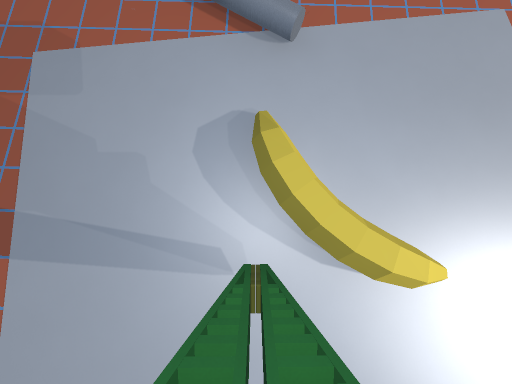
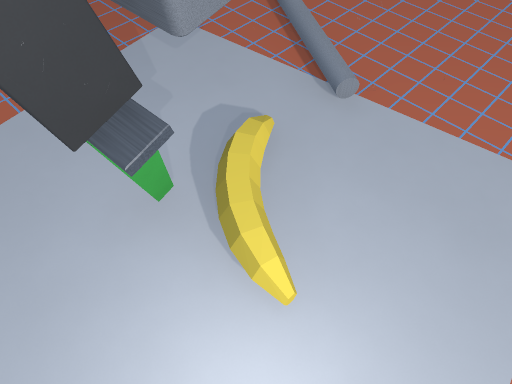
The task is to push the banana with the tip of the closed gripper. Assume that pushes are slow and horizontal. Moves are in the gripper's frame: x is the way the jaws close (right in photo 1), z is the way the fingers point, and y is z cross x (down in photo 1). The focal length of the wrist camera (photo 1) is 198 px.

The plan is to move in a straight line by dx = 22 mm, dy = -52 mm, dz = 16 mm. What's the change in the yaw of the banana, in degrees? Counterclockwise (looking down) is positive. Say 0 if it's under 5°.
-22
